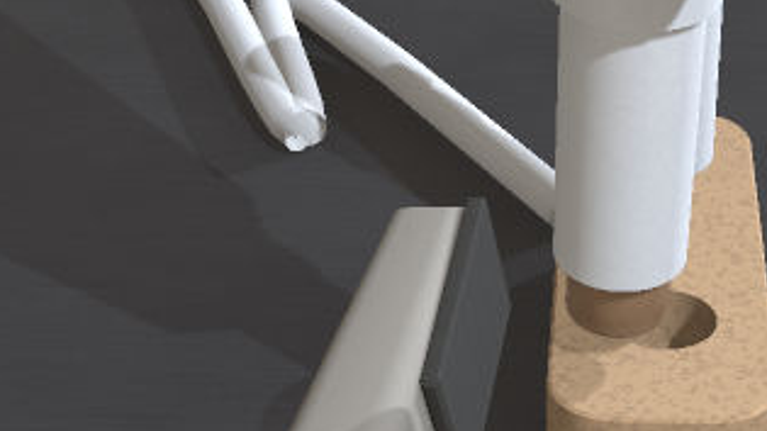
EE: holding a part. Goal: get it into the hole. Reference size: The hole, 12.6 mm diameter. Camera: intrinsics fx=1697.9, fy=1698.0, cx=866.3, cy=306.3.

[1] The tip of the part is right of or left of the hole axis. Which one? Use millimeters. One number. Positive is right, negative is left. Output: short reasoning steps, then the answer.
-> Tip at (617, 307), hole at (663, 318)
Gap along the axis ≈ 4.4 mm
Pushed straight in, it lands at (616, 339)
Its miss has a component of 46.8 px left
Scale that way ≈ 8.72 px/mm
Offset = 46.8 / 8.72 = 5.4 mm
Answer: -5.4
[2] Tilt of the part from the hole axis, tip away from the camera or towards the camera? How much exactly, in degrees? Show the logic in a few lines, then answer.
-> If it were straight, the part would be seen about 56° from end-on
It's seen about 53° from end-on
Its back end leans 56 - 53 = 3° towards the camera, so its tip points away from the camera
Answer: Away, 3°
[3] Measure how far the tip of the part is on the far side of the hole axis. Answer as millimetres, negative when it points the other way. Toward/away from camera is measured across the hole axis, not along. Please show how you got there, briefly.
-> Tip at (617, 307), hole at (663, 318)
Gap along the axis ≈ 4.4 mm
Pushed straight in, it lands at (616, 339)
Its miss has a component of 22.8 px towards the camera
Scale that way ≈ 4.87 px/mm
Offset = 22.8 / 4.87 = 4.7 mm
Answer: -4.7
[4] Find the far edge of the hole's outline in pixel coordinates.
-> (664, 289)
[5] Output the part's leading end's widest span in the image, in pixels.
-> 98 px
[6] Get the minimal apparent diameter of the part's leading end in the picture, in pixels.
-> 58 px
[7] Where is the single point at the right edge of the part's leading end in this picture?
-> (665, 310)
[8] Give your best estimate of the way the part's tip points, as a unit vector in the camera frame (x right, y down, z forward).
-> [-0.13, 0.79, 0.59]
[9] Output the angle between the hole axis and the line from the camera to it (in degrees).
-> 56°
